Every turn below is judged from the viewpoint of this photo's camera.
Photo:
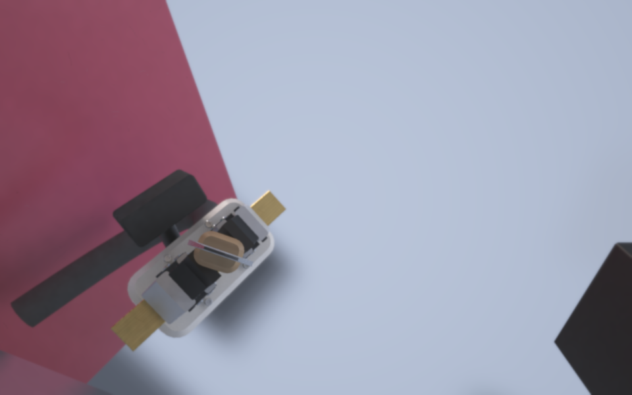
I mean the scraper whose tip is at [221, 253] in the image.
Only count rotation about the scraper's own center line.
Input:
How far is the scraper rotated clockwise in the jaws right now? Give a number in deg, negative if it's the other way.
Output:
-27.4
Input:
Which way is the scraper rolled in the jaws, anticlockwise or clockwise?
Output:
anticlockwise
